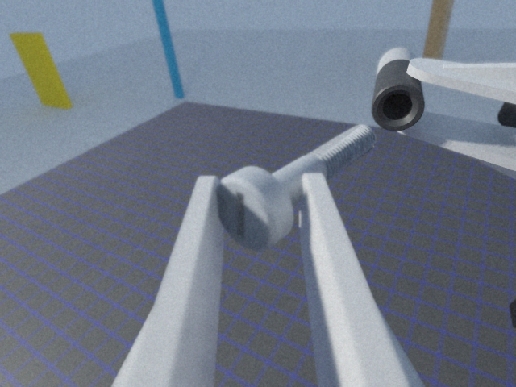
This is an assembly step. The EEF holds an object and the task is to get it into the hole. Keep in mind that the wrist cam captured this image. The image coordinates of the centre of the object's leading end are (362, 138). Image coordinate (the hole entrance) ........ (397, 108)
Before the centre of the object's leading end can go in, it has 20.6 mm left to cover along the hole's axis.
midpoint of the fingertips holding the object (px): (260, 195)
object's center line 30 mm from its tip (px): (269, 198)
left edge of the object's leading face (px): (349, 136)
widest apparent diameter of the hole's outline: 31 px
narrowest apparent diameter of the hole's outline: 26 px
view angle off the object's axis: 31 degrees
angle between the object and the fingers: 42 degrees
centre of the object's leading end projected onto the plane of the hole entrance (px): (369, 102)

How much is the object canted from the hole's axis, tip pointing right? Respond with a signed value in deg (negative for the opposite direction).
22

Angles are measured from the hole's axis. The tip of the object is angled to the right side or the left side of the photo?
It is angled to the right side.

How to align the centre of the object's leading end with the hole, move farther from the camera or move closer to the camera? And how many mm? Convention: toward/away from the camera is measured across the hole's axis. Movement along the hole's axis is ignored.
farther, 1.5 mm

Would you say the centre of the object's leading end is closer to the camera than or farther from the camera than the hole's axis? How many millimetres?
closer, 1.5 mm

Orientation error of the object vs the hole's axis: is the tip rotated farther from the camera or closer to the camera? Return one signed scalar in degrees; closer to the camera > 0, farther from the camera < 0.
-6

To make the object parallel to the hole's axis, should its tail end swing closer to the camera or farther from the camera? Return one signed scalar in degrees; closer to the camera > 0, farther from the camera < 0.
-6
